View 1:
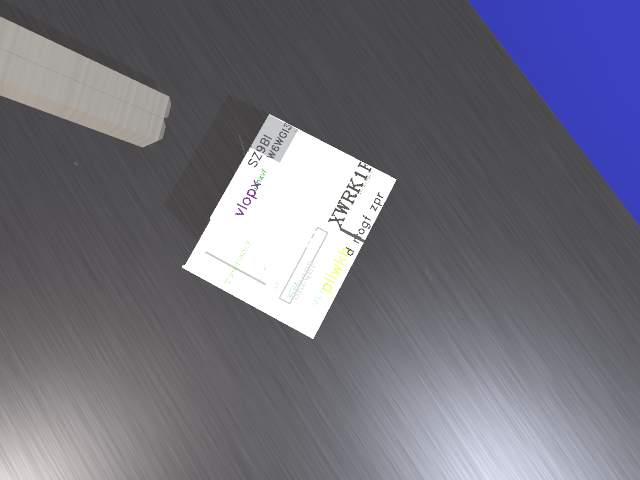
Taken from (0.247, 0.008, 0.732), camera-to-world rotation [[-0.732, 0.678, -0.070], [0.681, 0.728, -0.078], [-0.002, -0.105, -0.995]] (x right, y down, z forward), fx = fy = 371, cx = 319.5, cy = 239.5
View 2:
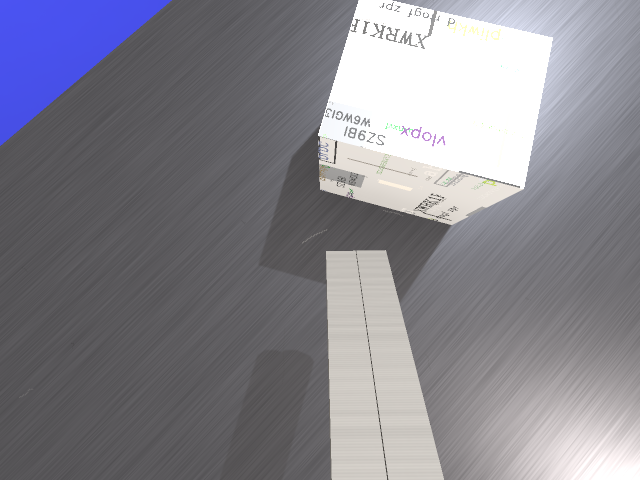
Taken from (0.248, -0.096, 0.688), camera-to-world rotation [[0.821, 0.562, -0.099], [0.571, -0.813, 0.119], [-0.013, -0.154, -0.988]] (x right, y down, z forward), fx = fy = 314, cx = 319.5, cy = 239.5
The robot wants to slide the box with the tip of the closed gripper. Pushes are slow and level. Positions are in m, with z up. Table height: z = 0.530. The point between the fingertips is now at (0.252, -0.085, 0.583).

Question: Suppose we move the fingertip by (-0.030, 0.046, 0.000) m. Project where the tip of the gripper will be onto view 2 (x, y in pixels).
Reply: (356, 117)

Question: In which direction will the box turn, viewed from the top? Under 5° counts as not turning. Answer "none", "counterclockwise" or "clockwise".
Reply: clockwise
